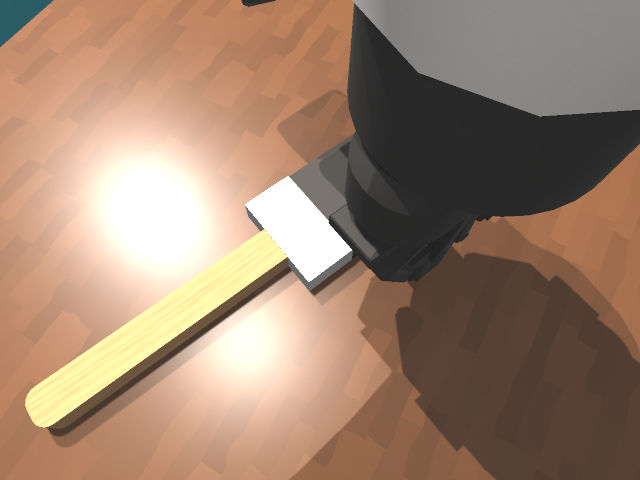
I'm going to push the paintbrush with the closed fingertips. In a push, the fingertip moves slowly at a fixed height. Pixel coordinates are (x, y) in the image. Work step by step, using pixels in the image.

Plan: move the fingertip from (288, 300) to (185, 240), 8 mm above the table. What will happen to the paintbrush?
Center of mass: (271, 251)
Looking along the push, its line passes 17 mm left of the center of mass.
Pushing on the left turns it clockwise.
Answer: It slides, and turns clockwise by about 25° (seen from above).
